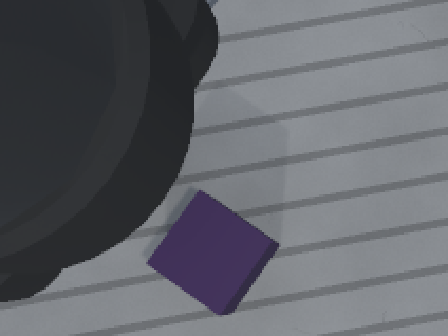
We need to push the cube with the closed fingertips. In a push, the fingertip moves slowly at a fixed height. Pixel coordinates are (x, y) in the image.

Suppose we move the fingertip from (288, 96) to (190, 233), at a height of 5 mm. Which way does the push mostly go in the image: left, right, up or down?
down

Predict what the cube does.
It slides, and turns counterclockwise by about 55° (seen from above).
